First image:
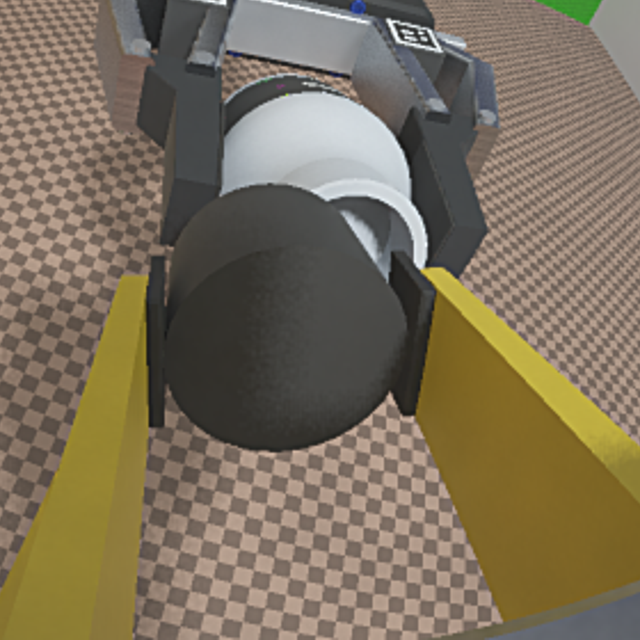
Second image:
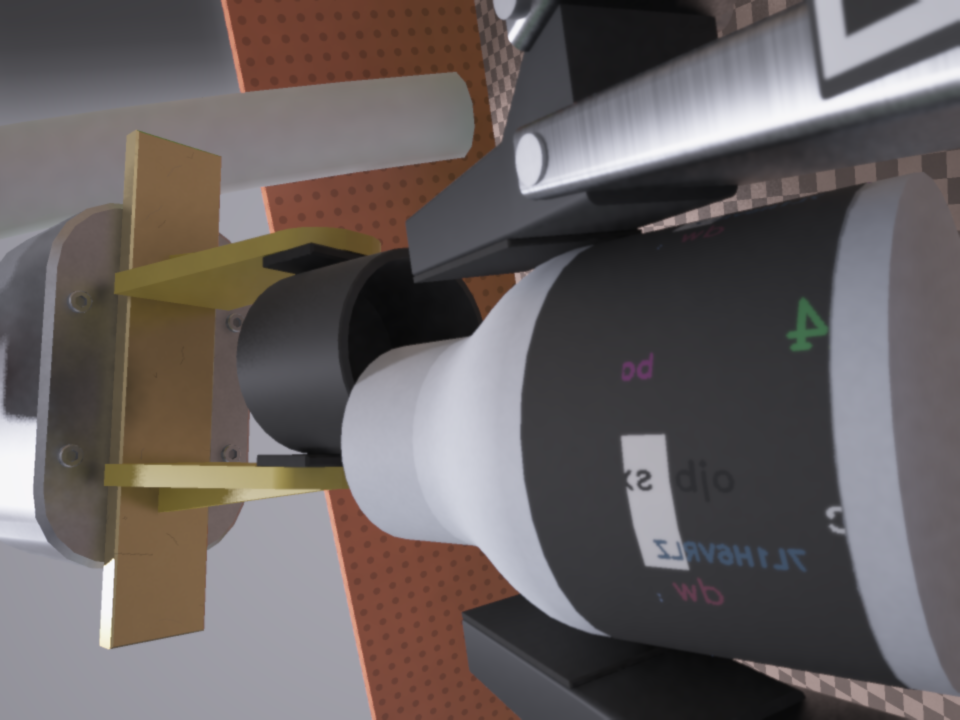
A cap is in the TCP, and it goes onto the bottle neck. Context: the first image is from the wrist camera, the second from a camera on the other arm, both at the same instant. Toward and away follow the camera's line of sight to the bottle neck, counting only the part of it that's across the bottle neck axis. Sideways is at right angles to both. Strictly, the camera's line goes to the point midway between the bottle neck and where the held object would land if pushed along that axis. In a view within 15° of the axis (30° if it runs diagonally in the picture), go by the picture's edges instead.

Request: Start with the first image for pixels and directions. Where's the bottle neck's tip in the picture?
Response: (348, 261)
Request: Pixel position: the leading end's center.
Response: (266, 274)
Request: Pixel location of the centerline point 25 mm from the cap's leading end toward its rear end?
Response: (285, 348)
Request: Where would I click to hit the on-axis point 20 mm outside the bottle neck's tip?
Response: (380, 313)
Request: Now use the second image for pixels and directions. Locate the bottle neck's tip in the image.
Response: (414, 441)
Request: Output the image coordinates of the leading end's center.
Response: (422, 350)
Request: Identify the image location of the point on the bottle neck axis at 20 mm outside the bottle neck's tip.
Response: (335, 443)
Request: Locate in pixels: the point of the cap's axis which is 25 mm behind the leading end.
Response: (326, 362)
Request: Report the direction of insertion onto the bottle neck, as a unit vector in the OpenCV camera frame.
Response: [0.75, -0.09, -0.66]
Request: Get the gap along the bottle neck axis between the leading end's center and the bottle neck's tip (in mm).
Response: 0 mm
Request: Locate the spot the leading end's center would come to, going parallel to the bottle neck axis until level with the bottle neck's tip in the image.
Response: (423, 350)
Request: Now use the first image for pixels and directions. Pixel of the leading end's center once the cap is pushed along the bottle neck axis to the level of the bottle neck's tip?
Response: (265, 274)
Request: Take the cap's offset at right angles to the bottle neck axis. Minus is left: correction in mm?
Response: 14 mm
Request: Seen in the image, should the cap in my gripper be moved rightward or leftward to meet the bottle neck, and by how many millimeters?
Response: Rightward, 14 mm
